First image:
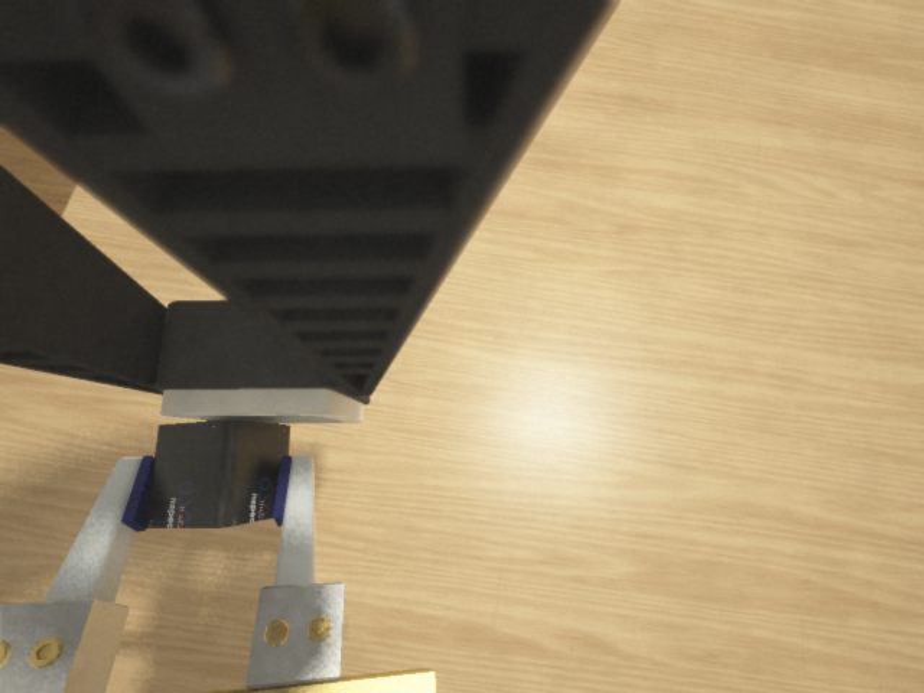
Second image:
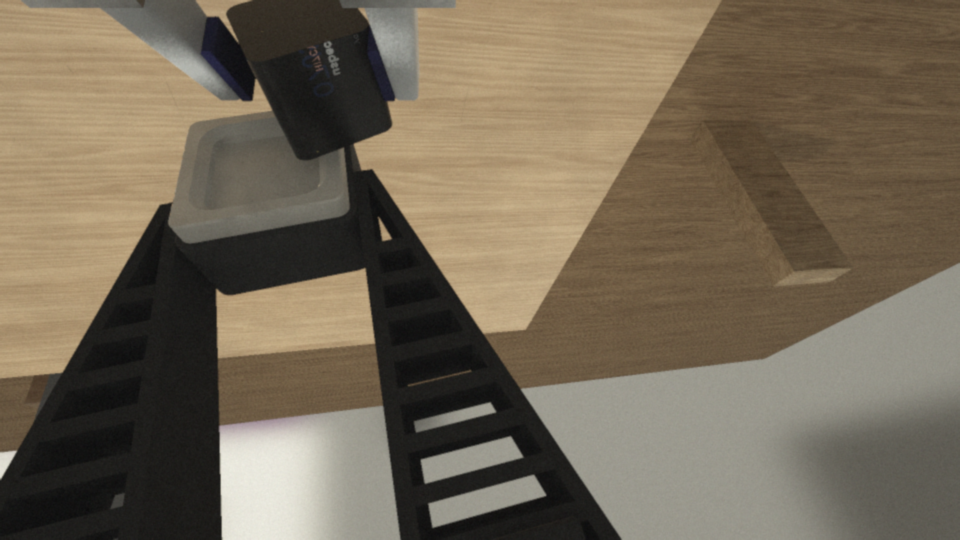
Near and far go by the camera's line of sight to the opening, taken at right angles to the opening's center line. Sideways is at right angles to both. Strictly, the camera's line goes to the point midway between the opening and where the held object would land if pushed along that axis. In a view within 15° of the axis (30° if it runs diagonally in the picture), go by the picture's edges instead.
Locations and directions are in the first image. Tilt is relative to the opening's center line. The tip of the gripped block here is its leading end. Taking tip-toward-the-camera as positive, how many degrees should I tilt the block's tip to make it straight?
2 degrees

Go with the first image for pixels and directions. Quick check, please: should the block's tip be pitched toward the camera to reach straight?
Yes

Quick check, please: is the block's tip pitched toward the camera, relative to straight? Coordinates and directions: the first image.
No

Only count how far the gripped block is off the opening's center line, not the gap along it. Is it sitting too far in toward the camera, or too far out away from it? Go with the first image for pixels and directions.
Too far out away from it

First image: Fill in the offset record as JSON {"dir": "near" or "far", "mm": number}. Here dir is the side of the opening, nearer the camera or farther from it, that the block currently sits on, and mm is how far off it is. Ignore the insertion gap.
{"dir": "far", "mm": 16.1}

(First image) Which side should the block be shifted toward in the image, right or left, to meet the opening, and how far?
Right, 10.7 mm

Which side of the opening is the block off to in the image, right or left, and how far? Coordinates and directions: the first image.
Left, 10.7 mm

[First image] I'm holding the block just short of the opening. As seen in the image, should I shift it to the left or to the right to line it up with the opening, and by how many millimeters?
To the right, 10.7 mm
